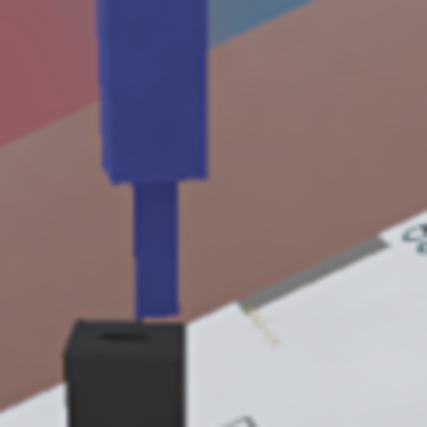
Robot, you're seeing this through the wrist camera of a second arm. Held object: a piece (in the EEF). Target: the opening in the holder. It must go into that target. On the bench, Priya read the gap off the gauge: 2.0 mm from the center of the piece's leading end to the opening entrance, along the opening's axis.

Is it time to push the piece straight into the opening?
Not yet. Tilt the piece's rear end 5.1° nearer to the camera, pivoting on its tip. Twist it 16.2° clockwise, as seen from its rear end. Shift the piece 0.30 cm to the left. Then guide it straight in.
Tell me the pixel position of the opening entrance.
[125, 336]
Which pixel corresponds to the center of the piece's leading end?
[156, 316]
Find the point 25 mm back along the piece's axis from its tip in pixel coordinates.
[151, 41]
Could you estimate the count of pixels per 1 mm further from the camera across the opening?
4.6
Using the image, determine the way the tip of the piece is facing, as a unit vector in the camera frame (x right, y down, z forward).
[0.00, 0.89, 0.46]
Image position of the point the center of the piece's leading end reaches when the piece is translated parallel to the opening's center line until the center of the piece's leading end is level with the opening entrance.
[157, 335]
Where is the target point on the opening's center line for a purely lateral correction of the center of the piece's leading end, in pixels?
[124, 317]
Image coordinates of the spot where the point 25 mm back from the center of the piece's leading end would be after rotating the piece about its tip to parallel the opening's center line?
[149, 46]
